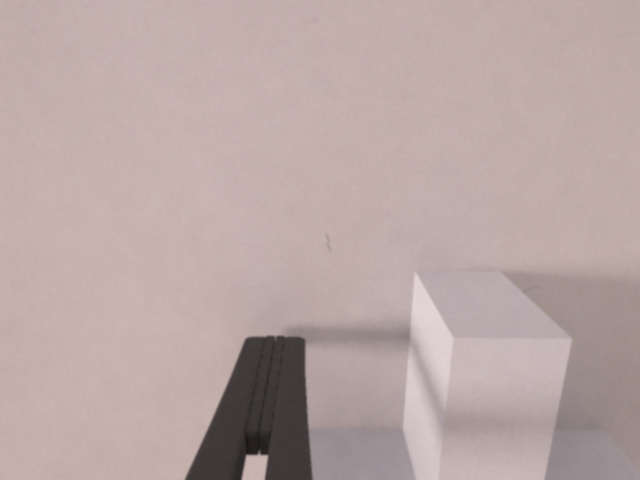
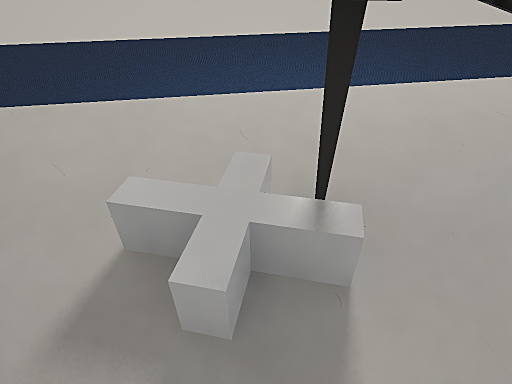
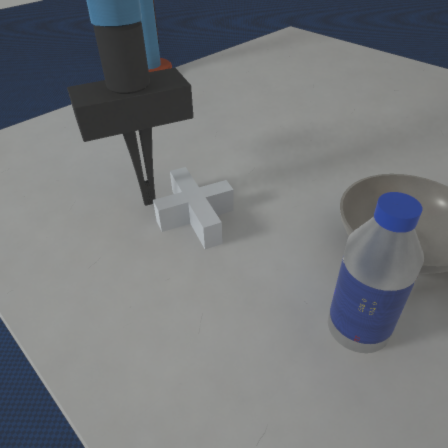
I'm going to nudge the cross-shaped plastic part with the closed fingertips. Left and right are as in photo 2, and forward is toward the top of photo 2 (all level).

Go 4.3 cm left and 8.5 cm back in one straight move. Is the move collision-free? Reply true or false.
false
